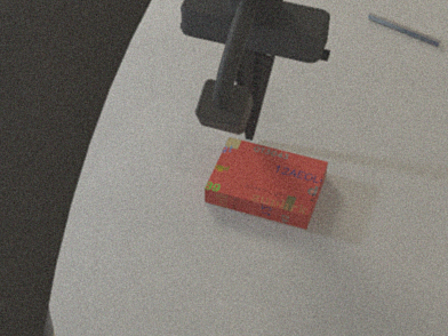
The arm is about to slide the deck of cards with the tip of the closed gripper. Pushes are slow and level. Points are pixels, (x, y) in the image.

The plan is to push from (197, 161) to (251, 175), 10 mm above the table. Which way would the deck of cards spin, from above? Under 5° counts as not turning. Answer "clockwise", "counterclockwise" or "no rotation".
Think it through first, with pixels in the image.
In the image, it goes mostly right.
The center of mass is at (266, 181).
The push's line passes through the center of mass.
Pushing right, through the center of mass, slides it with almost no turn.
Answer: no rotation
